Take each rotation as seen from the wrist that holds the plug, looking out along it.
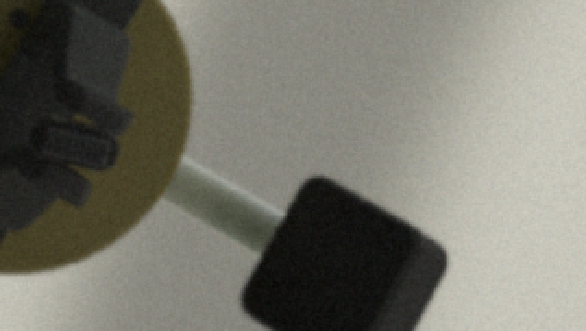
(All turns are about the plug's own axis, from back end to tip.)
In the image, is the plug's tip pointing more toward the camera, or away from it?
Toward

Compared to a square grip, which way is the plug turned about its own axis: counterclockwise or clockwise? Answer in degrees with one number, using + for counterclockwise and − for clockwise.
-15.4
